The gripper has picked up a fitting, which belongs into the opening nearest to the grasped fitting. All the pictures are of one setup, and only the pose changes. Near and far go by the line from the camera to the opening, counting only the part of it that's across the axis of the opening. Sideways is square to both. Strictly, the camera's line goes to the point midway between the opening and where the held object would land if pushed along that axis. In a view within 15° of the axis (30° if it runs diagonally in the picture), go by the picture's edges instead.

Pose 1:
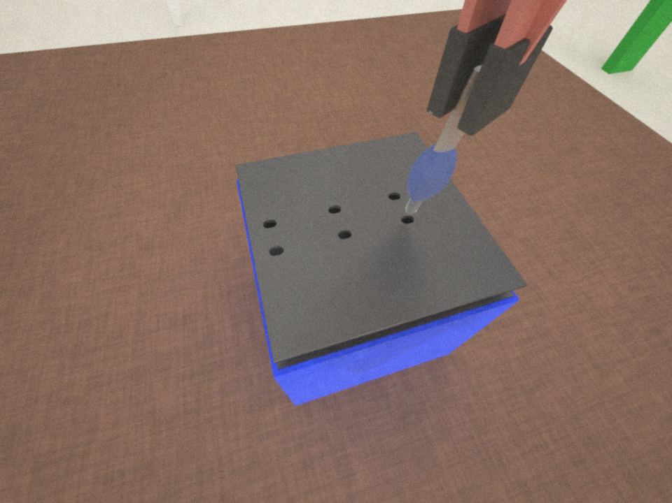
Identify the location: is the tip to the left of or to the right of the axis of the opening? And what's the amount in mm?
0.2 mm left

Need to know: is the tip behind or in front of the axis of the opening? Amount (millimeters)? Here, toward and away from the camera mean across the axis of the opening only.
1.6 mm in front

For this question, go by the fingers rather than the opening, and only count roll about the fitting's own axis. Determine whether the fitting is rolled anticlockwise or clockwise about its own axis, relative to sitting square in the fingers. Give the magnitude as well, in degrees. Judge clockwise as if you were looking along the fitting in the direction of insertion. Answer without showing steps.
26 deg clockwise

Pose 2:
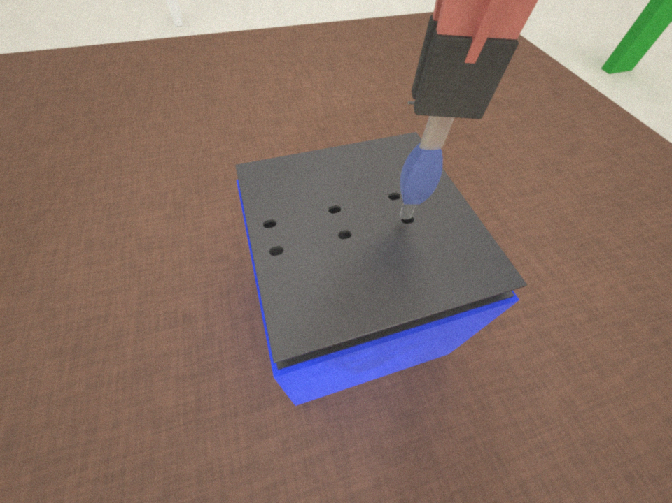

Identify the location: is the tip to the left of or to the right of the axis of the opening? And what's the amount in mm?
1.8 mm left

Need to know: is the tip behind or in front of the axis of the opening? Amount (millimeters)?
2.9 mm in front

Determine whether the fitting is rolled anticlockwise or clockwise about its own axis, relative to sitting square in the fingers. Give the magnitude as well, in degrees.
6 deg anticlockwise

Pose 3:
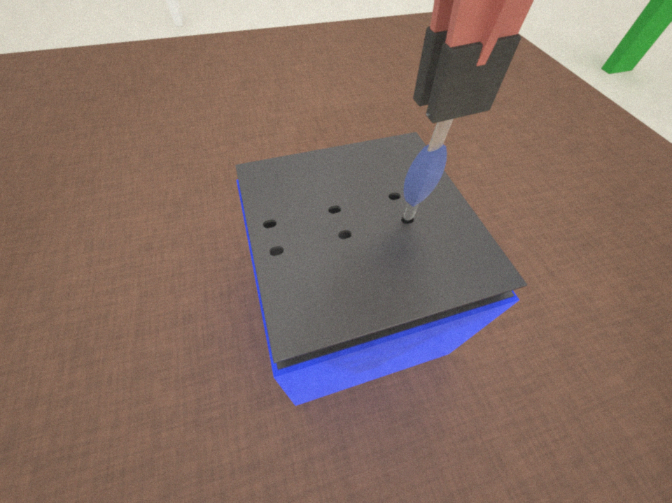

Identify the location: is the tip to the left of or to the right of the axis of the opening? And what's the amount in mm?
0.1 mm left

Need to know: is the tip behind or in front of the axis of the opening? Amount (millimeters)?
0.4 mm in front

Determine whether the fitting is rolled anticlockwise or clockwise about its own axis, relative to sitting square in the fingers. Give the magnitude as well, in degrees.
22 deg anticlockwise

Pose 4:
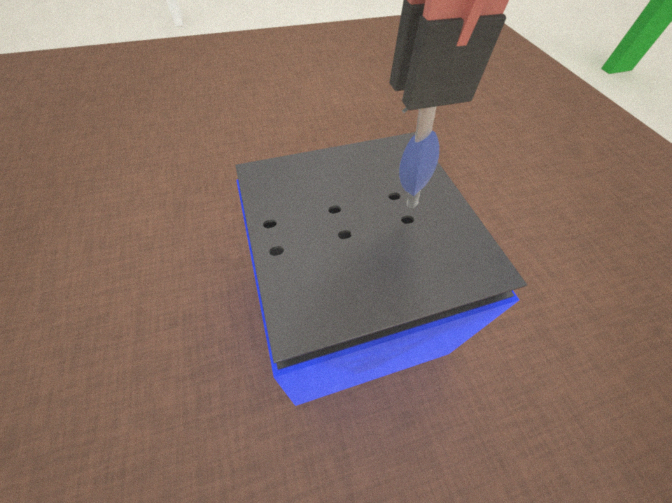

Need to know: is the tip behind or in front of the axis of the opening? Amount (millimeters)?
1.4 mm behind

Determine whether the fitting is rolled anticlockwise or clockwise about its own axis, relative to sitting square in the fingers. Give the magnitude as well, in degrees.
28 deg anticlockwise

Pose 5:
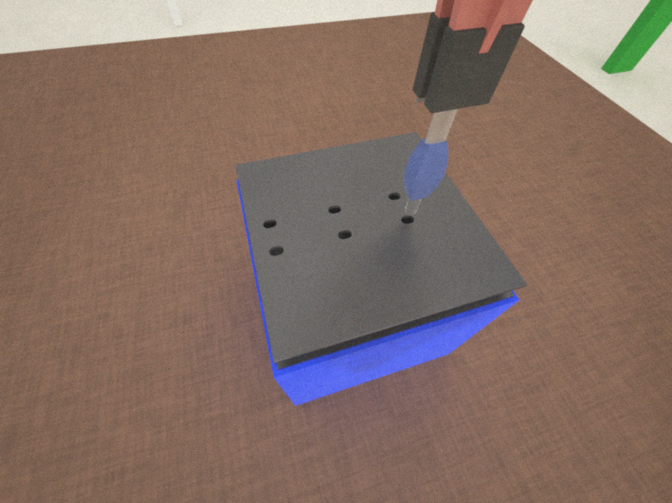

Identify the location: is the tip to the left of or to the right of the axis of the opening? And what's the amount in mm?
0.0 mm

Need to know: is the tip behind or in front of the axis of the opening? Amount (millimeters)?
0.0 mm

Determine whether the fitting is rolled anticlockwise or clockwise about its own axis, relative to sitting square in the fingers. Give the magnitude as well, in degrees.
0 deg

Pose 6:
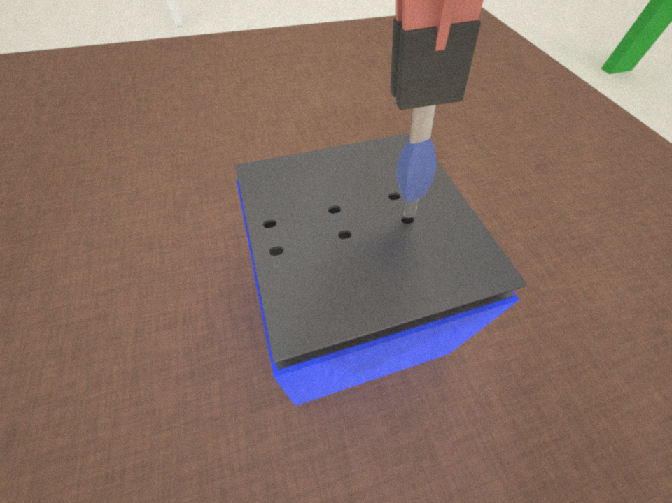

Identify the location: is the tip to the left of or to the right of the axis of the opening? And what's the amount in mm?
0.2 mm right

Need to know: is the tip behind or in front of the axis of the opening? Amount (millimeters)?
0.2 mm behind

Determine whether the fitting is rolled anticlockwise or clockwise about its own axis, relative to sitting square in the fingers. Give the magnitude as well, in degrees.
14 deg anticlockwise

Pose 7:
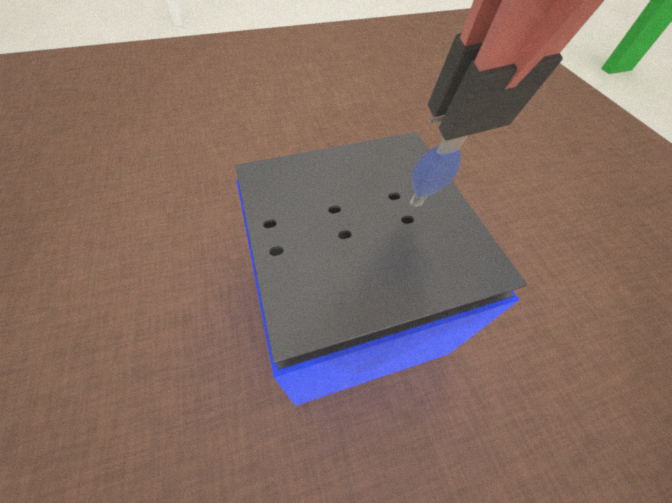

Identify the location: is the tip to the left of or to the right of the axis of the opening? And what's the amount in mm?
1.3 mm right

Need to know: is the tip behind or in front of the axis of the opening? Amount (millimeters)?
3.1 mm behind

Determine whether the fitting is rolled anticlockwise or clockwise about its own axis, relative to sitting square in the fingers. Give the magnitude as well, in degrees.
2 deg clockwise

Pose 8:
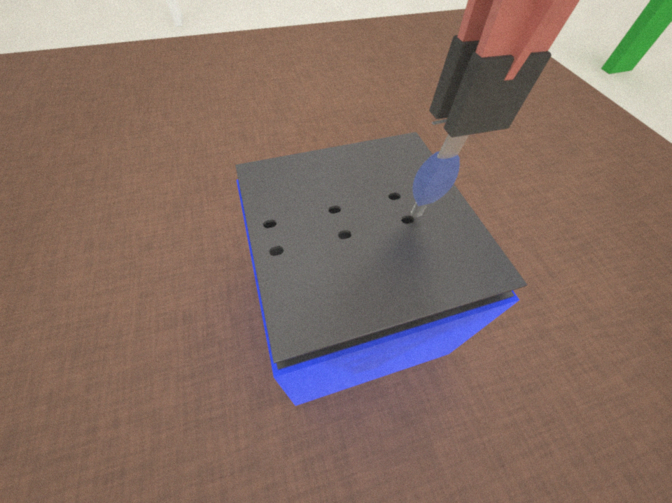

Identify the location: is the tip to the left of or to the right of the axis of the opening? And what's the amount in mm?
3.4 mm right

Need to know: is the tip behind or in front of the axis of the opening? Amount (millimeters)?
2.9 mm behind

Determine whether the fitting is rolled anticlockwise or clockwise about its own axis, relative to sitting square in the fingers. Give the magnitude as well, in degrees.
0 deg
